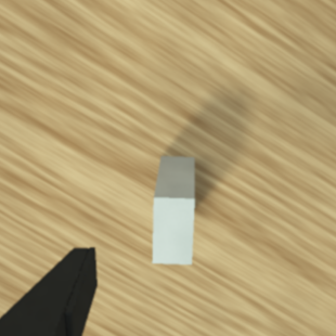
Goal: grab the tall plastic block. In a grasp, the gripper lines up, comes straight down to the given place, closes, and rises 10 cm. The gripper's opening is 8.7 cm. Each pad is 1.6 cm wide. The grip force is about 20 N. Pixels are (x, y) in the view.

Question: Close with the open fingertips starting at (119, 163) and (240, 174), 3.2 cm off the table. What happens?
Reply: It's held firmly, and lifts cleanly.
